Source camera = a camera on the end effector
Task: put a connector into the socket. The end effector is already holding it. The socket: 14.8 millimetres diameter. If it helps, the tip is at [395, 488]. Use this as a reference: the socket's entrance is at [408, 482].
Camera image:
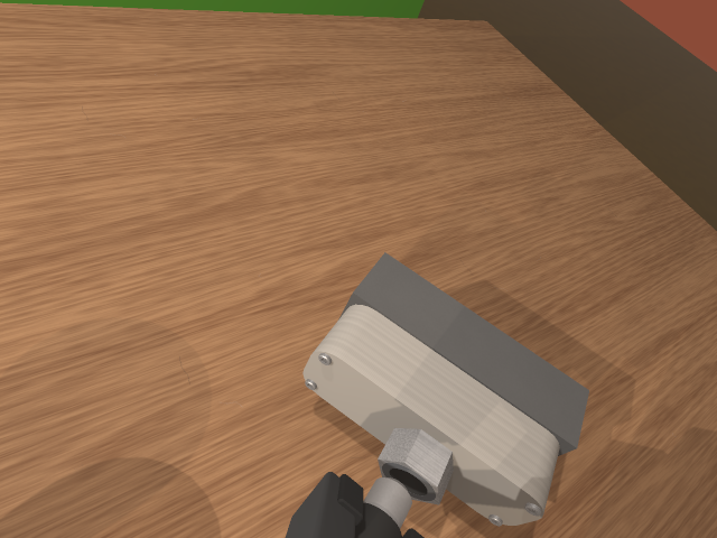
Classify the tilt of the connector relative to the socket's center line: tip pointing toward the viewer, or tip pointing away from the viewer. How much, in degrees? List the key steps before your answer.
If it were straight, the connector would be seen about 70° from end-on
It's seen about 58° from end-on
Its rear end leans 70 - 58 = 12° toward the viewer, so its tip points away from the viewer
Answer: 12 deg away
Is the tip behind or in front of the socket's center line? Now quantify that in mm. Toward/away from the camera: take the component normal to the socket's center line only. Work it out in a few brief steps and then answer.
Tip at [395, 488], socket at [408, 482]
Gap along the axis ≈ 5.7 mm
Pushed straight in, it lands at [402, 474]
Its miss has a component of 4.0 px toward the viewer
Scale that way ≈ 1.13 px/mm
Offset = 4.0 / 1.13 = 3.5 mm
Answer: 3.5 mm in front
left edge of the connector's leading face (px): [383, 480]
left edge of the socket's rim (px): [389, 470]
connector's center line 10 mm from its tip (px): [382, 513]
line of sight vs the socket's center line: 68 deg
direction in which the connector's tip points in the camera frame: [0.49, -0.43, 0.76]
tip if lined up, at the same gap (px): [401, 496]
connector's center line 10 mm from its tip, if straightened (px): [382, 516]
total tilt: 12 deg
